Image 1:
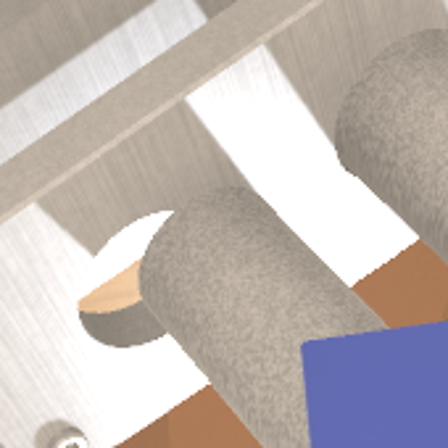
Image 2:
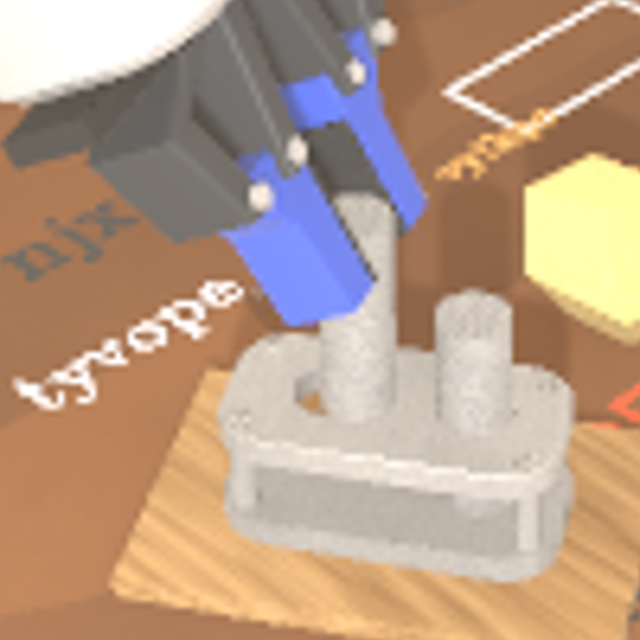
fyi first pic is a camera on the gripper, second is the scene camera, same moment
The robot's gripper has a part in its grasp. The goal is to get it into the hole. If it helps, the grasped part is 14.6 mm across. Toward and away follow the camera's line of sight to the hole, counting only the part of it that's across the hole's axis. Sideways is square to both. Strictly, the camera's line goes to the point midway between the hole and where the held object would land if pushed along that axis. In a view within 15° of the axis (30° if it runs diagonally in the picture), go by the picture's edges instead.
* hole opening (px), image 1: (150, 281)
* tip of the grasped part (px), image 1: (206, 255)
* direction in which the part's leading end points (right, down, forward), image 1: [-0.47, -0.69, 0.55]
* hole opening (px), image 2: (331, 391)
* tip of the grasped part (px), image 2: (358, 397)
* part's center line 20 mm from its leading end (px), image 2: (356, 316)
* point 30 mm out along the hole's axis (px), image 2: (326, 267)
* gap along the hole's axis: 0.2 mm
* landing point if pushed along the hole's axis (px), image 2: (358, 398)
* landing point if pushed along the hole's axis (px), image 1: (205, 253)

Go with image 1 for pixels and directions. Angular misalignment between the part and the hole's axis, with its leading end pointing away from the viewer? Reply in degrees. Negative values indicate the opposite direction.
-0.5

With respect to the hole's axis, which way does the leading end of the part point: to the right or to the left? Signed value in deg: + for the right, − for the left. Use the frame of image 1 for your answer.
-0.6

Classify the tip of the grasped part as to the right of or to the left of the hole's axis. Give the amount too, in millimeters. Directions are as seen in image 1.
5.4 mm right

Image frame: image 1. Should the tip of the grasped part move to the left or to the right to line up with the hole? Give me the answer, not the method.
left

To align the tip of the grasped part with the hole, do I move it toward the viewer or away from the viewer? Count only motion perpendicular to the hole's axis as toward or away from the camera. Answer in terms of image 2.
away

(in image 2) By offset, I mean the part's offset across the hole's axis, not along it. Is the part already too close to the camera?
Yes

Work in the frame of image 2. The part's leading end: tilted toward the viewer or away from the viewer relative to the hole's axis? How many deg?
0.5° away
